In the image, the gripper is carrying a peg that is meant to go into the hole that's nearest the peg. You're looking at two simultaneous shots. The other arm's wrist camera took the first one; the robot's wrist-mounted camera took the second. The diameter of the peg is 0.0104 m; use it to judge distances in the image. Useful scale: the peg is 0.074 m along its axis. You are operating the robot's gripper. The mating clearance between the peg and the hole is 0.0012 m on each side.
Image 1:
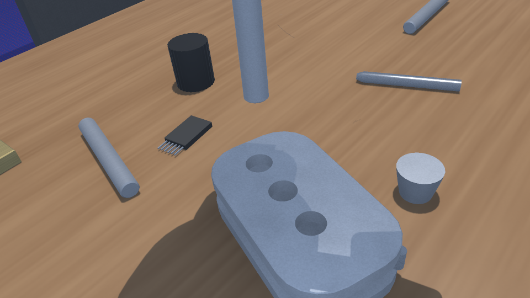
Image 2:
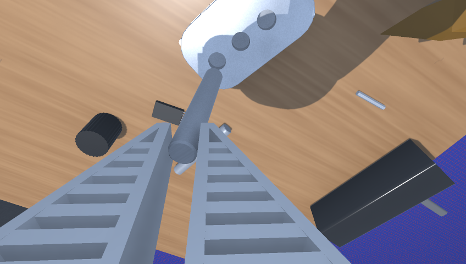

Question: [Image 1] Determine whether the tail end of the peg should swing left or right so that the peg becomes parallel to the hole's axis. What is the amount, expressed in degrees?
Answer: 0°
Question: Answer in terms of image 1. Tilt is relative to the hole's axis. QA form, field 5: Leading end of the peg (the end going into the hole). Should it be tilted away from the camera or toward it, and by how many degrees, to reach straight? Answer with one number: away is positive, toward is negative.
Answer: 5°
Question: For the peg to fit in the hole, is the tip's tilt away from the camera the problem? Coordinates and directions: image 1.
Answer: No
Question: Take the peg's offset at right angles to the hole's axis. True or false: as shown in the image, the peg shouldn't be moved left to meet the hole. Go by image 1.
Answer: False
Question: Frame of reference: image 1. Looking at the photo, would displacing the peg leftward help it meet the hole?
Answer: Yes
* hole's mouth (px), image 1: (259,163)
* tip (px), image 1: (256,97)
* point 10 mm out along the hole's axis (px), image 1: (257,146)
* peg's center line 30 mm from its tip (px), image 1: (249,26)
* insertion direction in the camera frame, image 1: [0.08, 0.76, 0.64]
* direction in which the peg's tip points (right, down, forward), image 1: [0.08, 0.81, 0.57]
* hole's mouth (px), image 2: (217,61)
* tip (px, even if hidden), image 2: (213,76)
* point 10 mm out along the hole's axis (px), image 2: (216,65)
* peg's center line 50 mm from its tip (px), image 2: (196,119)
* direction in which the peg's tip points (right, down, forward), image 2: [0.09, -0.55, 0.83]
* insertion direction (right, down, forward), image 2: [0.01, -0.54, 0.84]
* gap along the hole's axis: 36.5 mm
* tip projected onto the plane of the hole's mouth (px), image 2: (217,58)
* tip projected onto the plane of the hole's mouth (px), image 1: (263,163)
